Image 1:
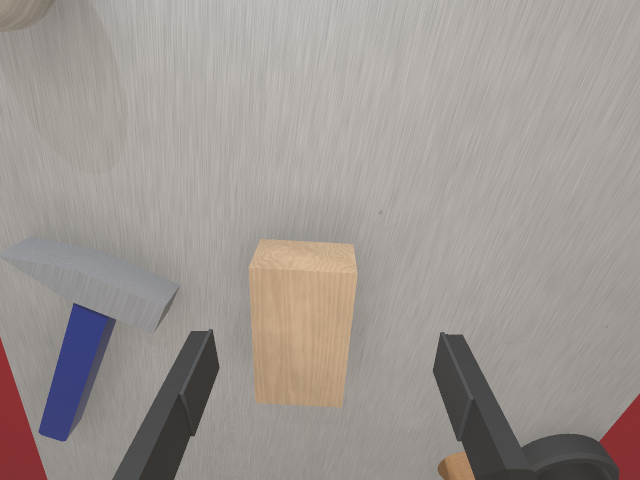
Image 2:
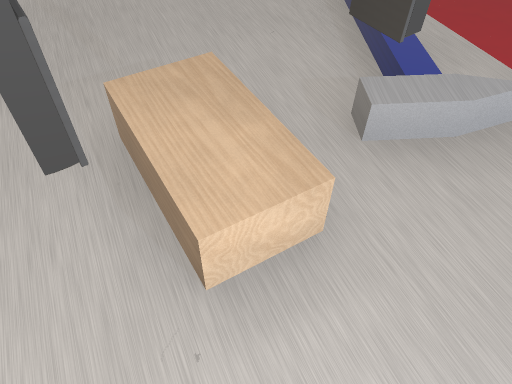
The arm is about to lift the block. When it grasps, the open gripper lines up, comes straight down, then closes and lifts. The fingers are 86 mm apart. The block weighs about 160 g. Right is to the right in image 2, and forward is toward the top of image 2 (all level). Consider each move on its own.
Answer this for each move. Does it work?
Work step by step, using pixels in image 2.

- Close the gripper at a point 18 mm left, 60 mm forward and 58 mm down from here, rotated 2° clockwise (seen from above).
Open fingertips: (115, 145) and (287, 85)
Their height above the table: 43 mm
Way in: clear.
Between the pads: nothing. They close 6 mm short of it.
Answer: No.

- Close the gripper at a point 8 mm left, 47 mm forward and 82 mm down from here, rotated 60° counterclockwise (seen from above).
Open fingertips: (229, 112) and (234, 244)
Their height above the table: 19 mm
Way in: a finger hits the block at (248, 218).
Answer: No.

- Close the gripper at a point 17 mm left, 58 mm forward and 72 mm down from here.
Open fingertips: (127, 174) and (286, 108)
Their height above the table: 29 mm
Way in: clear.
The fingers overlap it by 8 mm from their tips.
Width at the pads: 62 mm
Once gripped, the pads press on it head-on.
Weight: about 160 g
Center of mass: (209, 154), 2 mm horizontally from the middle of where it's gripped
The pads can hold that.
Answer: Yes.

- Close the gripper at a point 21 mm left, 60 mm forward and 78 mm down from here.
Open fingertips: (122, 179) and (278, 114)
Their height above the table: 24 mm
Way in: clear.
The fingers overlap it by 13 mm from their tips.
Width at the pads: 62 mm
Once gripped, the pads press on it head-on.
Weight: about 160 g
Center of mass: (209, 154), 2 mm horizontally from the middle of where it's gripped
The pads can hold that.
Answer: Yes.

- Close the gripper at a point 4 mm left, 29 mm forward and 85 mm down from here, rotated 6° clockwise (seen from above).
Open fingertips: (147, 239) and (318, 171)
Their height above the table: 17 mm
Way in: clear.
The fingers overlap it by 20 mm from their tips.
Width at the pads: 61 mm
Once gripped, the pads press on it head-on.
Weight: about 160 g
Center of mass: (209, 154), 34 mm horizontally from the middle of where it's gripped
The pads can hold that.
Answer: Yes.

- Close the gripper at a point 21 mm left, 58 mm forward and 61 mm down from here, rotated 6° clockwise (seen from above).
Open fingertips: (108, 147) and (285, 93)
Their height above the table: 41 mm
Way in: clear.
Between the pads: nothing. They close 4 mm short of it.
Answer: No.
